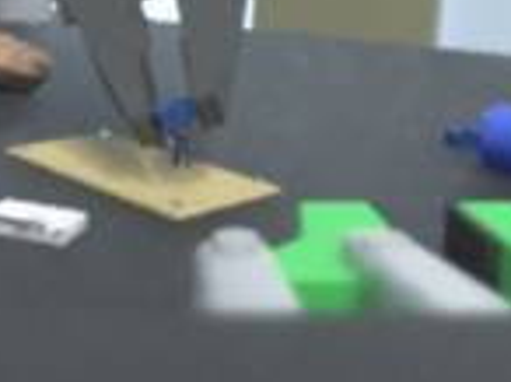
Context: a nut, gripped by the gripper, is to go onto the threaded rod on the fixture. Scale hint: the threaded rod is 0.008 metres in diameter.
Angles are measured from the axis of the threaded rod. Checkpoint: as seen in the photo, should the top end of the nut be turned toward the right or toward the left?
right
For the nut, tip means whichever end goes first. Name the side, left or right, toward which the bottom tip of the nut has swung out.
right
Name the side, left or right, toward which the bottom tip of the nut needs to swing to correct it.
left
